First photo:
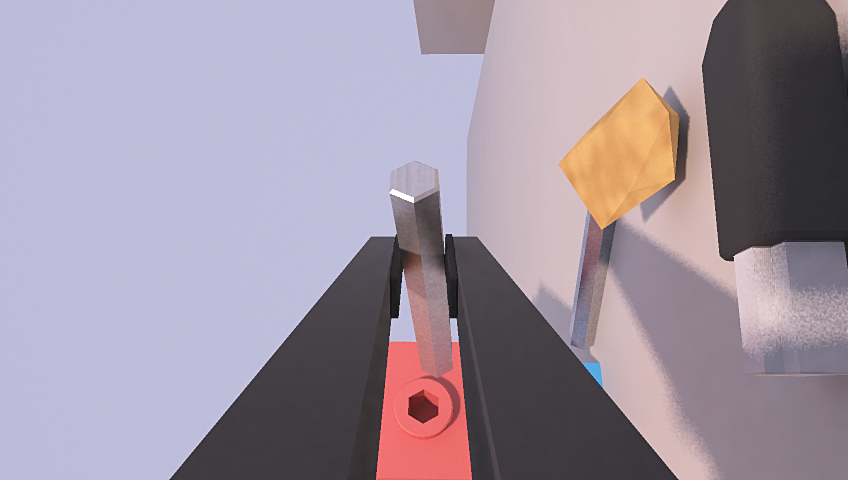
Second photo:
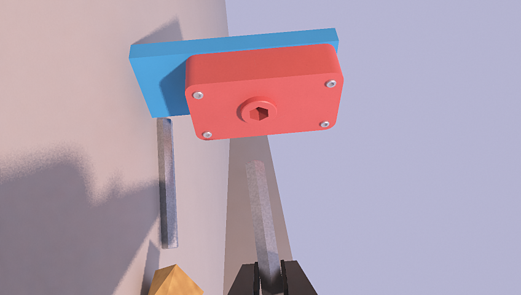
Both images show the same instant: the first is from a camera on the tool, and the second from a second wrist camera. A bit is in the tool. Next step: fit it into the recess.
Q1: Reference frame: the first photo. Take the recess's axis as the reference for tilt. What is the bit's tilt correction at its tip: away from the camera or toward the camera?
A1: The tip needs 4° away from the camera.
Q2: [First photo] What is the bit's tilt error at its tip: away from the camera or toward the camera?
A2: The tip is off by 4° toward the camera.
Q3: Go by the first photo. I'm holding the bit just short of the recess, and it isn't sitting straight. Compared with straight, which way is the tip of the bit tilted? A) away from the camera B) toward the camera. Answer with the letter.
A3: B
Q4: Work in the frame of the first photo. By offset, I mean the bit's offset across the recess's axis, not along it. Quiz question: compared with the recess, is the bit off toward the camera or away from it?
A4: Away from it
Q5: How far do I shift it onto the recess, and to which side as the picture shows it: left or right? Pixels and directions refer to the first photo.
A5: 4.3 mm to the left
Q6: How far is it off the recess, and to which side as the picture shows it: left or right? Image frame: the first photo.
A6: 4.3 mm to the right
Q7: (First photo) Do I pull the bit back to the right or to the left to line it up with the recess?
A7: left
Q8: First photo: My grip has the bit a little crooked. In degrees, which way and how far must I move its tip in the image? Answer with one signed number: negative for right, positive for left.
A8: 2°
